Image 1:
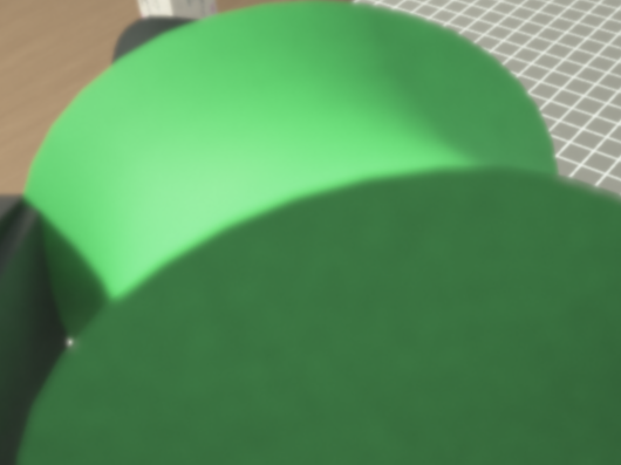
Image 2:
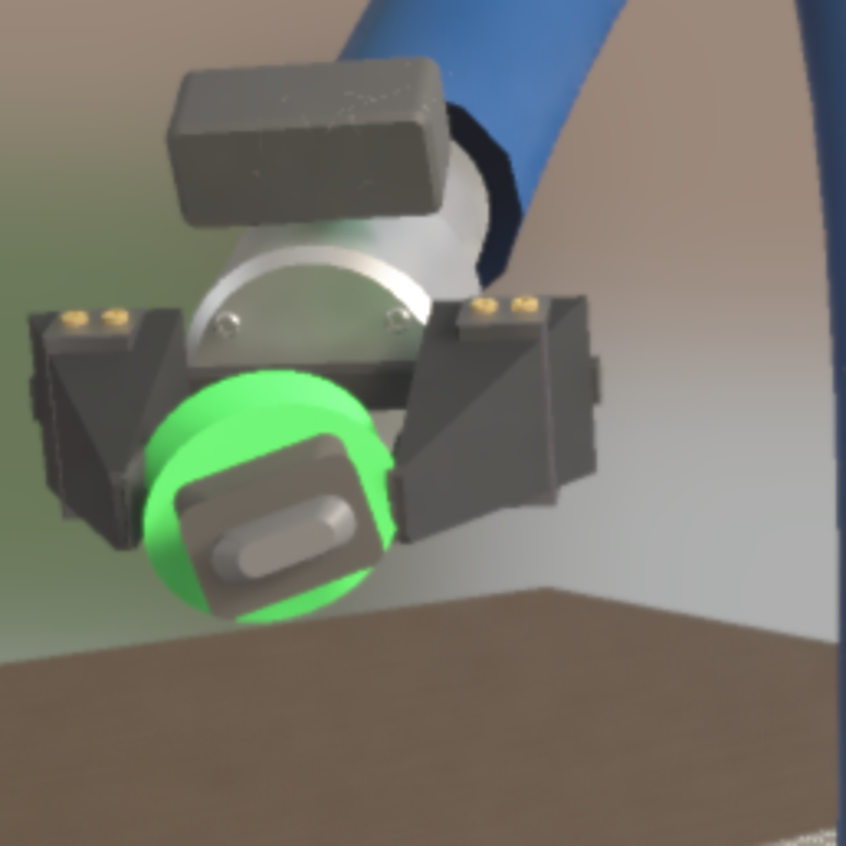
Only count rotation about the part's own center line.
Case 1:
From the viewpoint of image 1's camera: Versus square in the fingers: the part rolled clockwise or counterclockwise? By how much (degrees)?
16 deg clockwise

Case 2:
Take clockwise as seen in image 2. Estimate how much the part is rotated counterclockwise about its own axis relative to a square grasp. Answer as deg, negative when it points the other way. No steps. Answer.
+16
